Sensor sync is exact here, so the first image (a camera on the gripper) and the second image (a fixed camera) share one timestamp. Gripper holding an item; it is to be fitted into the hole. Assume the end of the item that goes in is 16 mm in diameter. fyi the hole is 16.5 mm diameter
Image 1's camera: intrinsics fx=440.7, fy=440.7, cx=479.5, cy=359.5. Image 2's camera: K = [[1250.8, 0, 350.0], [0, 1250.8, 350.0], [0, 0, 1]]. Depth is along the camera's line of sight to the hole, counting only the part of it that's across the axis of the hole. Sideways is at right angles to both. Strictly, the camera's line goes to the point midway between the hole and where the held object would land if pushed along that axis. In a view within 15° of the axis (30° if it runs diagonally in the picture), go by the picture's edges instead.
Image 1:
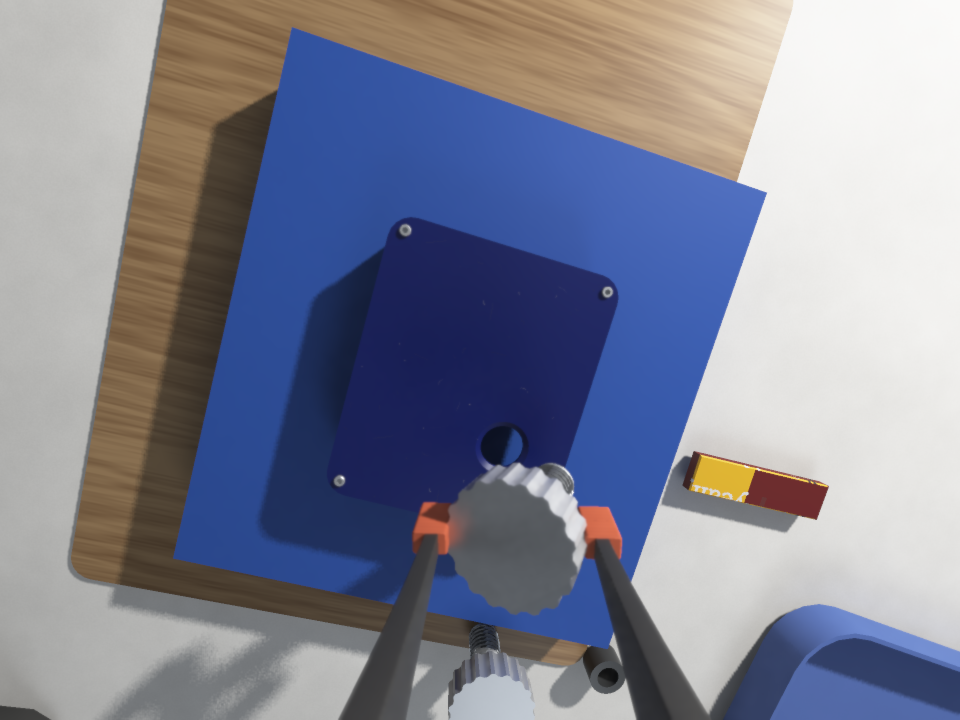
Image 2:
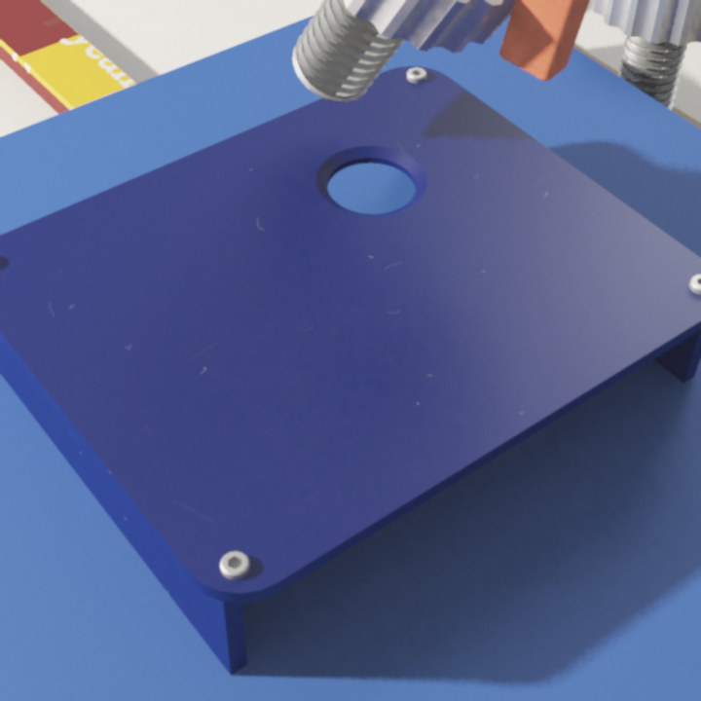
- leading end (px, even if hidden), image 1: (553, 483)
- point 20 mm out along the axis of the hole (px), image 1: (509, 467)
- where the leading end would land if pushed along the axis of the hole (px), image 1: (546, 470)
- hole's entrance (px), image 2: (371, 179)
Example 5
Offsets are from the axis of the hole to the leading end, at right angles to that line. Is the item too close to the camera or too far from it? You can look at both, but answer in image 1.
Too far
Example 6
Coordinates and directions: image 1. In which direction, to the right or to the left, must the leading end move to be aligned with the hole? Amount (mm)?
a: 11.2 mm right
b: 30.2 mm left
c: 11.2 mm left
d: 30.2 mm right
c
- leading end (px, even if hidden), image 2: (329, 69)
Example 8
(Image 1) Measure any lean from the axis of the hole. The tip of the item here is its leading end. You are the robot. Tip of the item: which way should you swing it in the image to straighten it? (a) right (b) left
b
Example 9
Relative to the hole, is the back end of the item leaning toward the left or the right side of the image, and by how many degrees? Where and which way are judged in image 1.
Toward the left side, 26.6 degrees
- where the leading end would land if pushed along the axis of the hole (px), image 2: (329, 121)
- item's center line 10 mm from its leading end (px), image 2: (351, 37)
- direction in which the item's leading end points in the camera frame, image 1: [0.43, -0.13, 0.90]
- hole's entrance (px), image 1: (502, 447)
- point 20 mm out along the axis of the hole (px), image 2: (375, 88)
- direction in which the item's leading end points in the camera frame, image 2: [-0.42, 0.39, 0.82]
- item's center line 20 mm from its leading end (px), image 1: (536, 506)
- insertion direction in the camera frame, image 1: [-0.08, -0.13, 0.99]
